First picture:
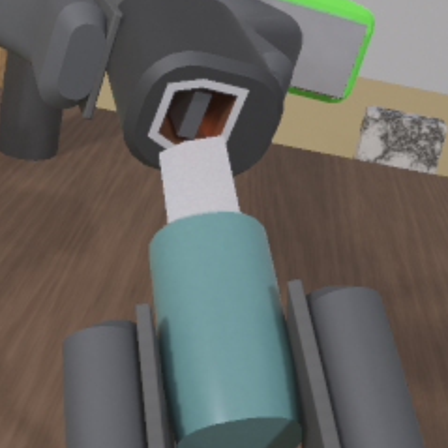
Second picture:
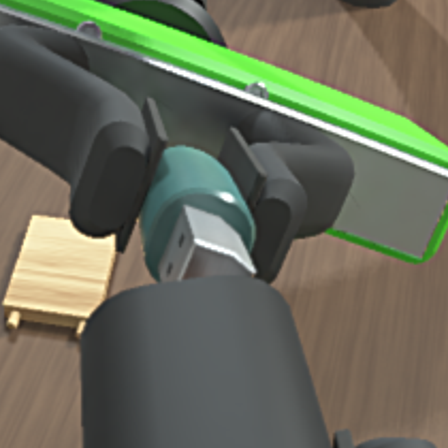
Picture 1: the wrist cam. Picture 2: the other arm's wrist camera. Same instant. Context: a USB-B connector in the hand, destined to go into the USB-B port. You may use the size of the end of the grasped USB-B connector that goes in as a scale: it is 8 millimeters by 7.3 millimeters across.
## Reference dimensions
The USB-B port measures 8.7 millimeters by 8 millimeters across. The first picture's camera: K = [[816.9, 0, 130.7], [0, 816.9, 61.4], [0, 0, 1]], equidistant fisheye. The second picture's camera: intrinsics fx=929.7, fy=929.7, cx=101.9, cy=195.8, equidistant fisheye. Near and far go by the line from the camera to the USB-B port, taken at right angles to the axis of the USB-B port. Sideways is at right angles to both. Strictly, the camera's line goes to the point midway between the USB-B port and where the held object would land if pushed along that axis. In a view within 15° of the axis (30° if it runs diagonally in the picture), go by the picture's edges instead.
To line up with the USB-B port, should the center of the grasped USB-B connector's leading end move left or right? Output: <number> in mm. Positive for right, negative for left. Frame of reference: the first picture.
2.2
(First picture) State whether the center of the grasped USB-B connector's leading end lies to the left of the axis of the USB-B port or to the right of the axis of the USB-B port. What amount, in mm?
2.2 mm left
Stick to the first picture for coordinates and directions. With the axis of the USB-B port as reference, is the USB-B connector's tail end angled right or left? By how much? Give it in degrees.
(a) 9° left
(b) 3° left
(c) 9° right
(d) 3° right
a
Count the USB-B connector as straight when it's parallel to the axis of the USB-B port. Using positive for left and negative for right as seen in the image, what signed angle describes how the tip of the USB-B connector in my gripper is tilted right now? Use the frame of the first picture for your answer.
-9°
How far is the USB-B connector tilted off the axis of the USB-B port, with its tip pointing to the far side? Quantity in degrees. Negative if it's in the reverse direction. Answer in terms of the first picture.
-12
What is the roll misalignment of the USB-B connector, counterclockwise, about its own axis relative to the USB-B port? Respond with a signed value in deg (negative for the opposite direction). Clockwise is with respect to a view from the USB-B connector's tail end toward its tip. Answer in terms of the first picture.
28
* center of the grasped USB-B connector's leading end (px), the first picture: (193, 163)
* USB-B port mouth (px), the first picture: (196, 118)
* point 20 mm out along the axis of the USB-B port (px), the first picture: (236, 215)
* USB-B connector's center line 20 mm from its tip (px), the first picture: (218, 313)
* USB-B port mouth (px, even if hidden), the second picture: (204, 338)
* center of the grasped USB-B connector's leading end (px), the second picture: (213, 285)
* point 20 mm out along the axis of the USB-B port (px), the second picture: (182, 221)
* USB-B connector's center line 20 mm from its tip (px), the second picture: (192, 222)
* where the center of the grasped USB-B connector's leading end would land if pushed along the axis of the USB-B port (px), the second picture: (225, 343)
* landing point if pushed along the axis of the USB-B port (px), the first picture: (178, 122)
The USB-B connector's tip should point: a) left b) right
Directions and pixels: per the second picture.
a
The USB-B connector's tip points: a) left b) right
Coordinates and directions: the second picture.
b
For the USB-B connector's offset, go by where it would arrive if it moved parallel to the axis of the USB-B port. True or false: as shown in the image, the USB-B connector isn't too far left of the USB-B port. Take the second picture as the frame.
True
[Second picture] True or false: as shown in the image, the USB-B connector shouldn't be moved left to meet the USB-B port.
False
